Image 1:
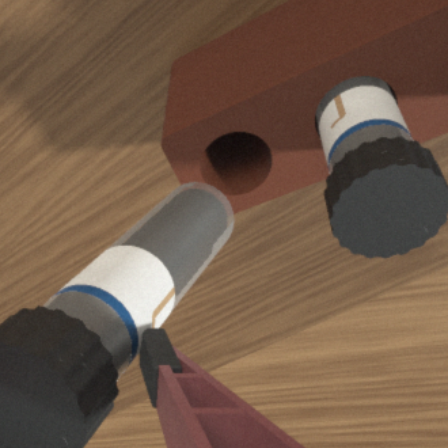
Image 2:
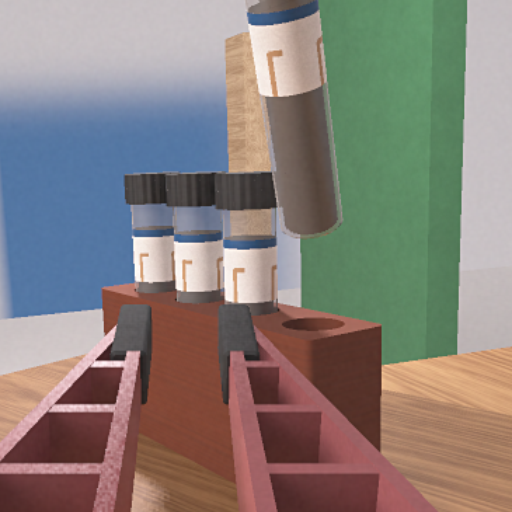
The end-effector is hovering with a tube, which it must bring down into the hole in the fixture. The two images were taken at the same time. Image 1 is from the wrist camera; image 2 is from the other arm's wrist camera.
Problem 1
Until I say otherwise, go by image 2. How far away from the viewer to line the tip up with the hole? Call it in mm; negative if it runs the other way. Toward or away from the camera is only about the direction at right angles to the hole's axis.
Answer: 11.9
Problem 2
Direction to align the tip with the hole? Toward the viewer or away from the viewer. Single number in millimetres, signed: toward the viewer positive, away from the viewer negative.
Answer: -11.9
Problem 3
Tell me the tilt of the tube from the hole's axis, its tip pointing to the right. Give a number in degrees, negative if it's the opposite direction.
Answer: 6
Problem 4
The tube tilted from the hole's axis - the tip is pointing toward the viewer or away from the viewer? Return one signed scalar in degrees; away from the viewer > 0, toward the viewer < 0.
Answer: 20
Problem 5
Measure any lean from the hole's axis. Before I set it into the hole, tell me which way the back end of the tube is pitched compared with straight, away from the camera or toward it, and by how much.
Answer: Toward the camera by 20°
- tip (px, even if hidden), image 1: (198, 217)
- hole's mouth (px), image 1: (235, 164)
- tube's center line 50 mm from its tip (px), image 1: (130, 289)
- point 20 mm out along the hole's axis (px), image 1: (236, 196)
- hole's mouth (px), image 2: (313, 323)
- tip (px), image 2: (311, 226)
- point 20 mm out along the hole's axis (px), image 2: (312, 270)
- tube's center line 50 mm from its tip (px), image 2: (292, 83)
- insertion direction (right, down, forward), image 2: [0.04, 0.98, 0.21]
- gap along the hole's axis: 37.4 mm
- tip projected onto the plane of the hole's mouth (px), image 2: (312, 331)
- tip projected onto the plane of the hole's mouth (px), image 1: (200, 155)
